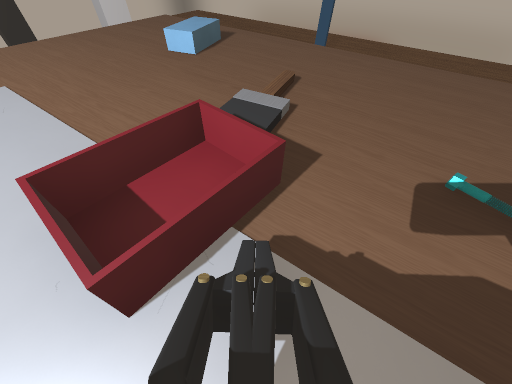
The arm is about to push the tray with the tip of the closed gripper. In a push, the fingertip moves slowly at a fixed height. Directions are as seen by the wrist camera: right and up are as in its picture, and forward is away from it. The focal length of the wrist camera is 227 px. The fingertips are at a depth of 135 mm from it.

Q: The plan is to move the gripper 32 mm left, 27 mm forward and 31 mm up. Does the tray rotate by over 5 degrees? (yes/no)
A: yes

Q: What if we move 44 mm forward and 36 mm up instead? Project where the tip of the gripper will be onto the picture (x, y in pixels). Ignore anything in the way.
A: [255, 194]

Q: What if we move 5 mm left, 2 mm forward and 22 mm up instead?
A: [247, 218]

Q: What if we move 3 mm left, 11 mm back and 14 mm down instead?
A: [249, 287]

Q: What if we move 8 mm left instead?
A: [242, 255]
